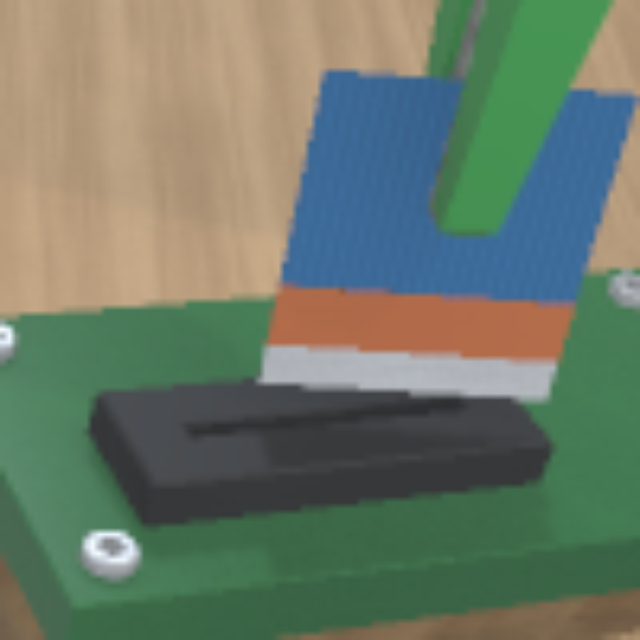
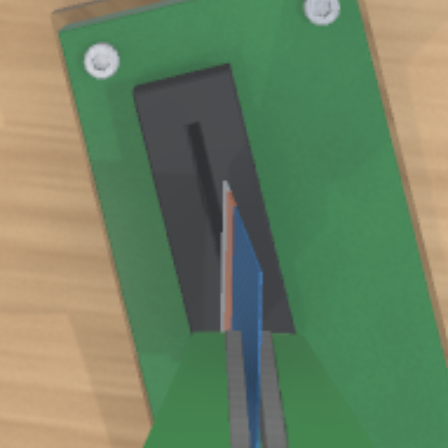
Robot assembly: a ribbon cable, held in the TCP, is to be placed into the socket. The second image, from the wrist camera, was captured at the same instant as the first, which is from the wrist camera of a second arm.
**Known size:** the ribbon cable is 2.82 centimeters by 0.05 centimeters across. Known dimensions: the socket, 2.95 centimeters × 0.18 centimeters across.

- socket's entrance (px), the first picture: (328, 416)

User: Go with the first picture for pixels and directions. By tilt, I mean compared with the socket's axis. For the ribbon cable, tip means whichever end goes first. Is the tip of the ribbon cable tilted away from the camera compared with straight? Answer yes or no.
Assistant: no

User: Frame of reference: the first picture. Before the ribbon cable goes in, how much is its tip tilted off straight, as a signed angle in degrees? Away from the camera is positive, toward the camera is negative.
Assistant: -5°
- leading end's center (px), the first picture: (403, 390)
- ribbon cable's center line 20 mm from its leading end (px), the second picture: (244, 356)

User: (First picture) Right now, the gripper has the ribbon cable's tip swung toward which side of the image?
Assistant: Right

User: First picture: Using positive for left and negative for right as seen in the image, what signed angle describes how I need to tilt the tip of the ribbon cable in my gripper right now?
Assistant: 3°
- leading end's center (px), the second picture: (223, 281)
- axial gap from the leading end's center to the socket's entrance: 2.8 mm

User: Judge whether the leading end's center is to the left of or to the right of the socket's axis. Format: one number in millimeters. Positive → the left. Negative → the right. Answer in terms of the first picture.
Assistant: -6.0

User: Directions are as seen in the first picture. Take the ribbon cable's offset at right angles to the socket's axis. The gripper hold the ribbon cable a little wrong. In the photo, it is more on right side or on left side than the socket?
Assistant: Right side
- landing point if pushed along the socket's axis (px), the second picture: (222, 273)
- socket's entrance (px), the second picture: (216, 225)
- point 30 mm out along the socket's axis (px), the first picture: (413, 128)

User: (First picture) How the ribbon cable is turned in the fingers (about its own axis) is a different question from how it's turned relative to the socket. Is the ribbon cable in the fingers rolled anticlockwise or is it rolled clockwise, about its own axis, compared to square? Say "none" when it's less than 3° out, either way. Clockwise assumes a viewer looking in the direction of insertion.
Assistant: none
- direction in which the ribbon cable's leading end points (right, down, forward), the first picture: [-0.11, 0.79, 0.60]
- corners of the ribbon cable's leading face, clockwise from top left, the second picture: (223, 186), (226, 185), (223, 378), (219, 378)
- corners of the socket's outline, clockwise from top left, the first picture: (183, 424), (458, 397), (467, 408), (191, 435)
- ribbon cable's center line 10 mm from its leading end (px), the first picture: (428, 294)

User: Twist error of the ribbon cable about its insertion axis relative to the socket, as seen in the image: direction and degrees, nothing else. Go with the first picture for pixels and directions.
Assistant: clockwise 15°

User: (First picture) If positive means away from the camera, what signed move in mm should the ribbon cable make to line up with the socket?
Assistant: -3.4 mm

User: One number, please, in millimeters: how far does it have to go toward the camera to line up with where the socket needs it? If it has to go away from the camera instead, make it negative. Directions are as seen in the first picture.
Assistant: +3.4 mm
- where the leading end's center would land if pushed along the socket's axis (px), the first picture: (395, 414)

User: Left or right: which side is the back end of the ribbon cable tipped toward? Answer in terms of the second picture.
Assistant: Right
